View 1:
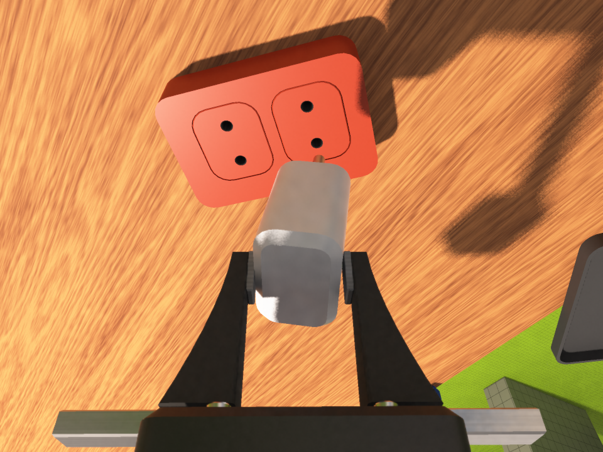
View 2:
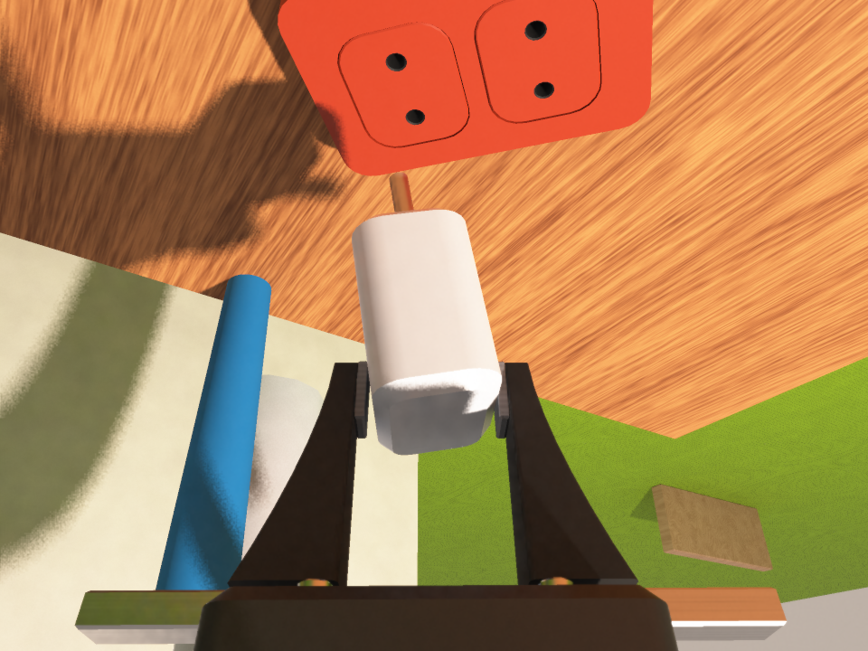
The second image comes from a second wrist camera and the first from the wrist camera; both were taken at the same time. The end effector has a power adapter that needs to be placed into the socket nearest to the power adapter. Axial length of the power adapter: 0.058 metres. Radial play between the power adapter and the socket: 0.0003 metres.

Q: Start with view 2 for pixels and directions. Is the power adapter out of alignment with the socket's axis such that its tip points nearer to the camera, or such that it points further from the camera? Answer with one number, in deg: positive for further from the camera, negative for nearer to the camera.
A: -3

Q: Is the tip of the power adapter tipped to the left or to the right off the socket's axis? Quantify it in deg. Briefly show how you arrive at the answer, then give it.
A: Tip at [399, 203]
50 mm back along its center line: [431, 388]
If it were straight, that would be at [394, 385]
The difference has a component of 38.0 px to the right
At about 4.84 px/mm, that's 38.0 / 4.84 = 7.9 mm
Its tail end leans asin(7.9 / 50) = 9° that way, so its tip points to the left
Answer: 9° left

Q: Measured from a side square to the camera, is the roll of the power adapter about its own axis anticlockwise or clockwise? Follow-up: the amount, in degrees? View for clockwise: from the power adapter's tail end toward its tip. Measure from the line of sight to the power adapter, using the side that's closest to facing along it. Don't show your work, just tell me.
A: 5° clockwise

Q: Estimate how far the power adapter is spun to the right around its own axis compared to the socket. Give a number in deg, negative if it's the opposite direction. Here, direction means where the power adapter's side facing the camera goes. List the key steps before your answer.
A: Across its tip, its midline runs from [390, 204] to [407, 202]
Matched to the socket, that would run from [391, 206] to [407, 201]
So it's rolled about 15° to the right
Answer: 15
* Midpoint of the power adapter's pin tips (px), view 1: [318, 180]
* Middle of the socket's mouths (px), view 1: [312, 125]
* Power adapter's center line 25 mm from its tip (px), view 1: [310, 219]
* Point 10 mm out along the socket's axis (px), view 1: [312, 136]
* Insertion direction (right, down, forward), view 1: [-0.01, -0.66, 0.75]
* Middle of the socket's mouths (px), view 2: [406, 90]
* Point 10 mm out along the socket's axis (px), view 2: [405, 115]
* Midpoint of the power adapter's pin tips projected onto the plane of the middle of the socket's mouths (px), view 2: [402, 89]
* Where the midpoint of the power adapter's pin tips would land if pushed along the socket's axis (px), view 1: [314, 126]

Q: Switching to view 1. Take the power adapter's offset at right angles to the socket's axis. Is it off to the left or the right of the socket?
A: right

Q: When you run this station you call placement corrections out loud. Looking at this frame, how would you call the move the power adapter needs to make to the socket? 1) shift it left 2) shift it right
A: 1

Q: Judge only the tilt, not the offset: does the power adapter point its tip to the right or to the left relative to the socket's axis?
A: Right

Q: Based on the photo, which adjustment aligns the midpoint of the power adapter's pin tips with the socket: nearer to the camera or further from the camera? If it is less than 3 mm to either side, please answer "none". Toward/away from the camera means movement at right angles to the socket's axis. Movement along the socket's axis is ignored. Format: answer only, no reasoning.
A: none
